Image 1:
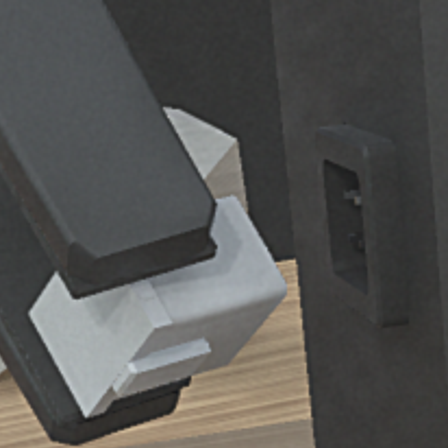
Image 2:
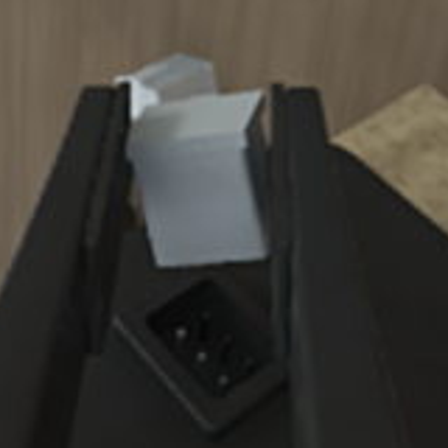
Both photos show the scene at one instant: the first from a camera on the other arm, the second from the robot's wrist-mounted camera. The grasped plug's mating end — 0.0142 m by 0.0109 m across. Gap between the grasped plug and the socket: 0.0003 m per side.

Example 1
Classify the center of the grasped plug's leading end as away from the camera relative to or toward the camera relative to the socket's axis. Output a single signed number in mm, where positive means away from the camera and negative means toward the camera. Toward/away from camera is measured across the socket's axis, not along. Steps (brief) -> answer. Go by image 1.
Image 1: leading end at [230, 282], socket at [345, 225]
Image 2: leading end at [222, 240], socket at [212, 335]
Let g be the gap along the axis, d the offset away from image 1's camera, and s the offset downward in image 1
s ≈ 3.8 mm
In image 1 it looks 11.4 mm out along the axis: 0.97 g + 0.23 d = 11.4
In image 2 it looks -0.5 mm across the axis (right is positive): 0.84 d + 0.54 s = -0.5
Solving: g = 12.5 mm, d = -3.0 mm
So: -3.0
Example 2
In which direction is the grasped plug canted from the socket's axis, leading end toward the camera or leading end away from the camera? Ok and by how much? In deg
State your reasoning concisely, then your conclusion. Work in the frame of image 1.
If it were straight, the grasped plug would be seen about 80° from end-on
It's seen about 52° from end-on
Its tail end leans 80 - 52 = 28° toward the camera, so its leading end points away from the camera
So: Away, 28 deg
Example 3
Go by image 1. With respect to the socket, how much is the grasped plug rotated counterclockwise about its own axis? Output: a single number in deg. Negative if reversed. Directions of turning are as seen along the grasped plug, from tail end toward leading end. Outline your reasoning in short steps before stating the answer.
Across its leading end, its midline runs from [203, 234] to [258, 330]
Matched to the socket, that would run from [223, 223] to [237, 339]
So it's rolled about 37° counterclockwise
So: 37
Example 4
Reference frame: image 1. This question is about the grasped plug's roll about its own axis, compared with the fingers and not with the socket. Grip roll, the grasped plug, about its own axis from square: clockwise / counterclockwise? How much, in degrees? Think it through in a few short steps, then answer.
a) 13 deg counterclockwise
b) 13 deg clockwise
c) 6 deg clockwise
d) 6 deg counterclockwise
Across its leading end, its midline runs from [203, 234] to [258, 330]
Square in the fingers, that would run from [198, 242] to [263, 323]
So it's rolled about 13° clockwise
So: b
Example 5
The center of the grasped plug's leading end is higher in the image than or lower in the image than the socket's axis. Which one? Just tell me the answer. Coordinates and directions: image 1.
Lower
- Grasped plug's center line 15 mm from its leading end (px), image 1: [102, 317]
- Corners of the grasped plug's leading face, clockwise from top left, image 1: [235, 190], [293, 290], [226, 369], [172, 274]
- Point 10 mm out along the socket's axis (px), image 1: [244, 239]
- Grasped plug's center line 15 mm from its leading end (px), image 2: [194, 129]
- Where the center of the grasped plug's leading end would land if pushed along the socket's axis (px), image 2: [213, 303]
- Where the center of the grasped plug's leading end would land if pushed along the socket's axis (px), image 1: [357, 264]
